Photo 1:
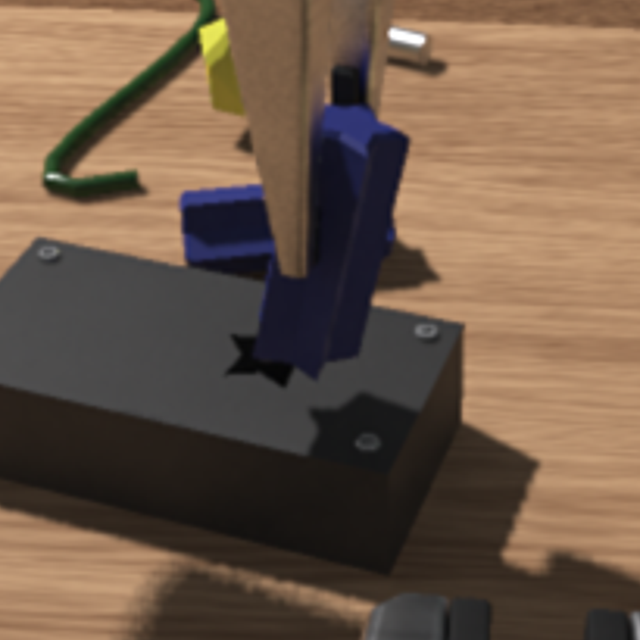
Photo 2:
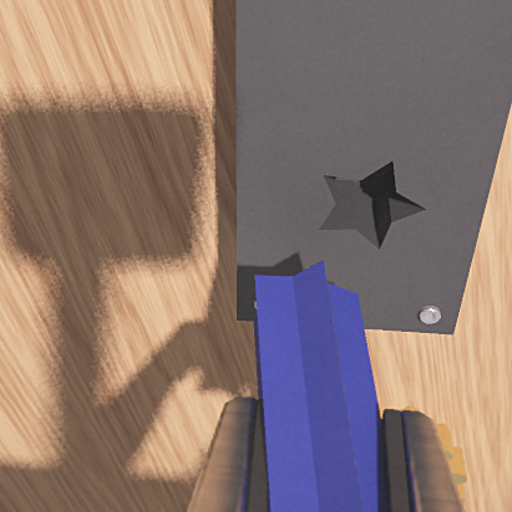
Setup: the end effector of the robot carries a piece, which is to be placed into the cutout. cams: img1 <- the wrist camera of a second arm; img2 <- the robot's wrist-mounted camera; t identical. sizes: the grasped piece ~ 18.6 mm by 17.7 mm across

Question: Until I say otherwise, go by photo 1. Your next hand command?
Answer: Tilt the piece's rear end 12° to the left and 3° toward the viewer, pivoting on its tip. Shift the piece 5.1 mm to the left and 14.0 mm away from the viewer. Then slide it straight in.
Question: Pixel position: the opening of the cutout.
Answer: (271, 354)
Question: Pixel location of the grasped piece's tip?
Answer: (300, 351)
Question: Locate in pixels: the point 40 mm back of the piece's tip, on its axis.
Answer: (346, 145)
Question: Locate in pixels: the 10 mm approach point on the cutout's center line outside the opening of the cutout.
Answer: (269, 310)
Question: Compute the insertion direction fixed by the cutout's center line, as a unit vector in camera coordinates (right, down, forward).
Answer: [0.01, 0.85, 0.52]
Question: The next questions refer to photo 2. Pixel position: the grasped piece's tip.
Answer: (300, 290)
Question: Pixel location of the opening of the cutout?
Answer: (367, 206)
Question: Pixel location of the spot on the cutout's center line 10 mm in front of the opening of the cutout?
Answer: (370, 242)
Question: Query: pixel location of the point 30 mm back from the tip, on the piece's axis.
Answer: (320, 459)
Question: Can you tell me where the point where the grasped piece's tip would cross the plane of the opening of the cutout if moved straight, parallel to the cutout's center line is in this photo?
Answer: (302, 247)
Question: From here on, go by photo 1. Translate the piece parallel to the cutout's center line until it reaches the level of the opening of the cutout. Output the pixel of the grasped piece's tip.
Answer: (302, 404)
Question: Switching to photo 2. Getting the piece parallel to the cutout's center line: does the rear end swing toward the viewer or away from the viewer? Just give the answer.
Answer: Toward
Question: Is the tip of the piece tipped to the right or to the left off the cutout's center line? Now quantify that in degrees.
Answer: Left, 7°
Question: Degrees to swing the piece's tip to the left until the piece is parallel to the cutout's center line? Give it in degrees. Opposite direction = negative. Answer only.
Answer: -7
